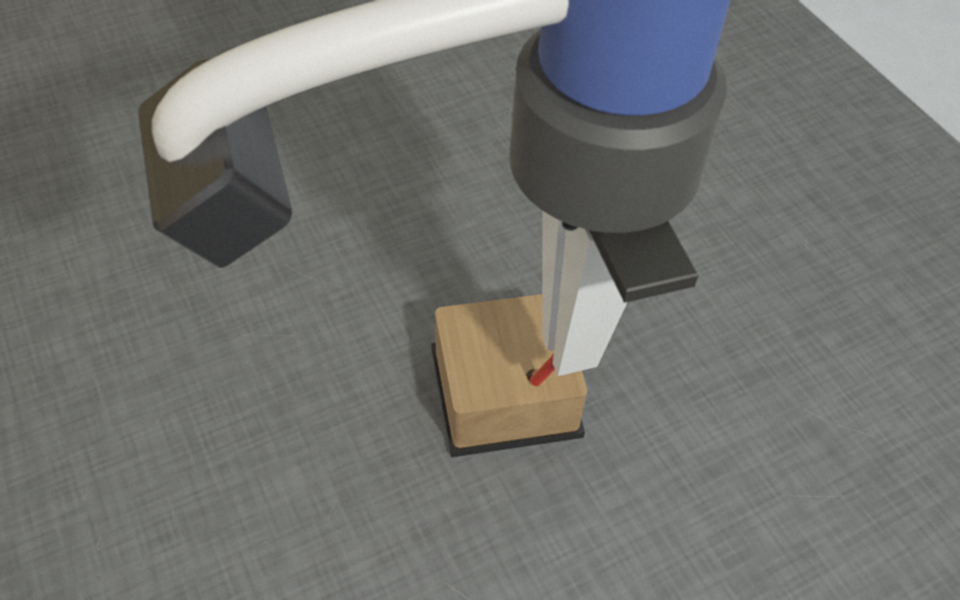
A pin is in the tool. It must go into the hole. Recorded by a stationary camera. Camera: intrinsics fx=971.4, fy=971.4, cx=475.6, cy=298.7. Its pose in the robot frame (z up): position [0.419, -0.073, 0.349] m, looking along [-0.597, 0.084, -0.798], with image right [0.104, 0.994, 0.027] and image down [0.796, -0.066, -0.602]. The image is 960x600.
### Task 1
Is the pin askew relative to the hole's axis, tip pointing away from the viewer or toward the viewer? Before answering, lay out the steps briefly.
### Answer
Tip at (535, 380)
20 mm back along its center line: (552, 364)
If it were straight, that would be at (539, 352)
The difference has a component of 7.8 px toward the viewer
At about 2.16 px/mm, that's 7.8 / 2.16 = 3.6 mm
Its top leans asin(3.6 / 20) = 10° that way, so its tip points away from the viewer
Answer: Away
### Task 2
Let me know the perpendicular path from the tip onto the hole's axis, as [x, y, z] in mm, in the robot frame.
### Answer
[-3.5, 0.0, 0.0]
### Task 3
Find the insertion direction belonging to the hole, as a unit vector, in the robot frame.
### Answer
[0.00, 0.00, -1.00]
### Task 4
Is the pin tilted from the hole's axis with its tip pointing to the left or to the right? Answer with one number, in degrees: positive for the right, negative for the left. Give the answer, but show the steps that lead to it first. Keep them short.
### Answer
Tip at (535, 380)
20 mm back along its center line: (552, 364)
If it were straight, that would be at (539, 352)
The difference has a component of 13.5 px to the right
At about 2.61 px/mm, that's 13.5 / 2.61 = 5.2 mm
Its top leans asin(5.2 / 20) = 15° that way, so its tip points to the left
Answer: -15
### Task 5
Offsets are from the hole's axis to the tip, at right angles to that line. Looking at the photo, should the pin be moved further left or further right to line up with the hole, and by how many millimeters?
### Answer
Further left, 0.9 mm
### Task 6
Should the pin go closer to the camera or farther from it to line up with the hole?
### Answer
Farther
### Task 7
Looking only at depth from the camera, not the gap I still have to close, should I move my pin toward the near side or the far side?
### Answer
Toward the far side.
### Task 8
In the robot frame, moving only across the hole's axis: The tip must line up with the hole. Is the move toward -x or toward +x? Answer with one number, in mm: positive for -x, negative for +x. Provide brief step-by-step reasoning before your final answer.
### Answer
Move to the right ≈ -0.9 mm, along [0.26, 0.97, 0.00]
Move away from the viewer ≈ 3.4 mm, along [-0.97, 0.26, 0.00]
x: -0.9 × 0.26 + 3.4 × -0.97 = -3.5 mm
Answer: 3.5
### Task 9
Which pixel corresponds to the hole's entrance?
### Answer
(534, 375)
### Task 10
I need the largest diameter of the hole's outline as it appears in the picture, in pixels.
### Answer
16
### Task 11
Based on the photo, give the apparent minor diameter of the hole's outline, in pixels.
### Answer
14
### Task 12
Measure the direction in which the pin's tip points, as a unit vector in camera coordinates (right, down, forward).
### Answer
[-0.25, 0.39, 0.88]
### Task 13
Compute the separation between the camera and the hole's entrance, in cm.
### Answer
39.5 cm
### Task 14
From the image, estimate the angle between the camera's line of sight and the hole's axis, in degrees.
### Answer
33
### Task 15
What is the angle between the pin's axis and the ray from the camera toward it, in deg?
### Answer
26
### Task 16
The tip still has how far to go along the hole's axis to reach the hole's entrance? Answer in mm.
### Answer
1.6 mm
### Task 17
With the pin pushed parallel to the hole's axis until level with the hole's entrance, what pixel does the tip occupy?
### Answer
(535, 382)
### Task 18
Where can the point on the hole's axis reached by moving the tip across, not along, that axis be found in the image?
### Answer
(534, 373)
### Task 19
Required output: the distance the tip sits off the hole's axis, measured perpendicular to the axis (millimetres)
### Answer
3.5
